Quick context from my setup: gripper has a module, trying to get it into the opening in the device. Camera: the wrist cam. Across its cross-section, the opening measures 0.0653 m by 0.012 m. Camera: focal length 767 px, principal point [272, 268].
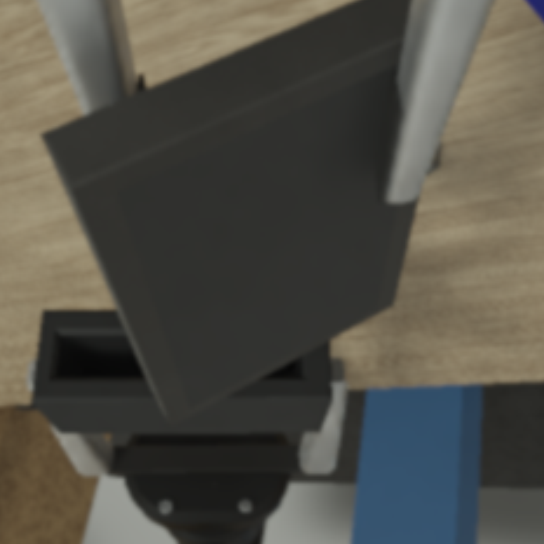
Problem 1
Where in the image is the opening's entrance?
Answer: [180, 354]
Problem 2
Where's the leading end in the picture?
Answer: [275, 347]
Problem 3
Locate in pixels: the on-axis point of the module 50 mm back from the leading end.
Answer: [269, 241]
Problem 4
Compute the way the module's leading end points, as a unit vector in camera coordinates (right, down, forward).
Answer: [0.03, 0.51, 0.86]
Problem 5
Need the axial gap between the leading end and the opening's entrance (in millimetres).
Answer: 10.6 mm
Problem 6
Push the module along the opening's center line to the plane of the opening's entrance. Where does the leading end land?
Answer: [274, 360]
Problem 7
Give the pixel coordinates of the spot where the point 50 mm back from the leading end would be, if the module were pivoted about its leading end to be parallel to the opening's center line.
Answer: [285, 260]
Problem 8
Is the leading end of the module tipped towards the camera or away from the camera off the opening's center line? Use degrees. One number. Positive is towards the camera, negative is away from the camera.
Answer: 5
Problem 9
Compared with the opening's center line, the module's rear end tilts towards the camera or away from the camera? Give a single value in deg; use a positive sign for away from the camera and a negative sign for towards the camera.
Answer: 5
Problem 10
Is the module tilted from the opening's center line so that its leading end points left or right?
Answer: right
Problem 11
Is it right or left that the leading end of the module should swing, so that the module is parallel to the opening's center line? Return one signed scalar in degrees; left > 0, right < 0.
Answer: 3
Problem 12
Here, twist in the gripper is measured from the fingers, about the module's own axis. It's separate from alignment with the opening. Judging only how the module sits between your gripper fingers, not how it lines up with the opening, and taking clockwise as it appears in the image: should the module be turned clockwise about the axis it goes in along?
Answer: Yes
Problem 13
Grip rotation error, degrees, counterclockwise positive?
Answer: +29°
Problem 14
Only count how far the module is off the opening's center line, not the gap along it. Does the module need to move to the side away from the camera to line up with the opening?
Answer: Yes
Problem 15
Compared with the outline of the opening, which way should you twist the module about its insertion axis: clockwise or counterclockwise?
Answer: Twist it clockwise.
